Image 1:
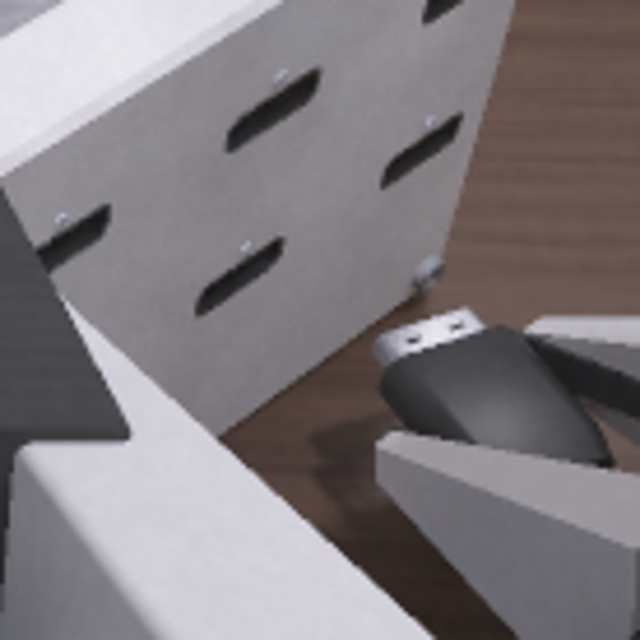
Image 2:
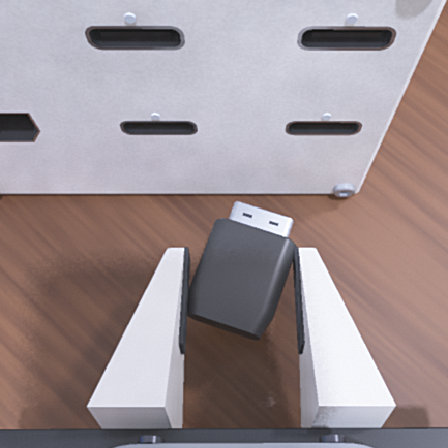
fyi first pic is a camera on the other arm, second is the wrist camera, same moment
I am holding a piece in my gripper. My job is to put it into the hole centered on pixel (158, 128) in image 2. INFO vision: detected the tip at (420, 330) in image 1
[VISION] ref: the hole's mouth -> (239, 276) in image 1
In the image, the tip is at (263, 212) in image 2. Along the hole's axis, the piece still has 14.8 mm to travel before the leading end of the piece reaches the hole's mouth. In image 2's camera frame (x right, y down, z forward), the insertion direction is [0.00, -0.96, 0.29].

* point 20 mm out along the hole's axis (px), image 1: (354, 357)
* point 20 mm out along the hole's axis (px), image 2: (155, 204)
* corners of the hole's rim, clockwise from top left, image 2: (121, 122), (193, 122), (195, 133), (125, 133)
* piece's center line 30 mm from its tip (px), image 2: (225, 318)
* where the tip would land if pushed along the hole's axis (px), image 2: (263, 161)
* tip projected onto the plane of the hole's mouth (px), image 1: (339, 274)
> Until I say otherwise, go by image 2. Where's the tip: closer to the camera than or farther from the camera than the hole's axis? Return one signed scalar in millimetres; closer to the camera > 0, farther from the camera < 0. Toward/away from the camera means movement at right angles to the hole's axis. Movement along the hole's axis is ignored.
-15
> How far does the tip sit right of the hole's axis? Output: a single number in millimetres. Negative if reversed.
26
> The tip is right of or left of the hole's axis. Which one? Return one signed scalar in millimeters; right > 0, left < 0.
26
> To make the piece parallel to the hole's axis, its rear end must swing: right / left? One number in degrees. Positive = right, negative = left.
19.0
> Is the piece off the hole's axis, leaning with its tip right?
yes
